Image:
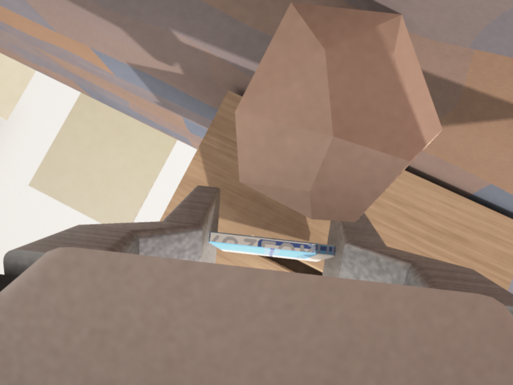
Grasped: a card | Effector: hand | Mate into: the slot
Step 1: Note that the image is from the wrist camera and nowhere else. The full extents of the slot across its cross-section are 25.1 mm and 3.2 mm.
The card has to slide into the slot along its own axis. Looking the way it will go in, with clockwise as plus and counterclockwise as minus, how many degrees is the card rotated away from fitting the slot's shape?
-20°
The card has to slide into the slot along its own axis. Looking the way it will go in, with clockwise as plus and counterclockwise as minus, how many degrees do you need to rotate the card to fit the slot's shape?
+20°
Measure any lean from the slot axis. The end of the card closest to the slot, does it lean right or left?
It leans left.
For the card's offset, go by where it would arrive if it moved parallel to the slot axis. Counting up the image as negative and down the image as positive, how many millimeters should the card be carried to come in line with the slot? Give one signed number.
+3.0 mm
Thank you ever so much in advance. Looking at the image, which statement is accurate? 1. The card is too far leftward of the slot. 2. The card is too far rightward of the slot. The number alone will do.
1
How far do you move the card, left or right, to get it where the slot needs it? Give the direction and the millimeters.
5.7 mm right
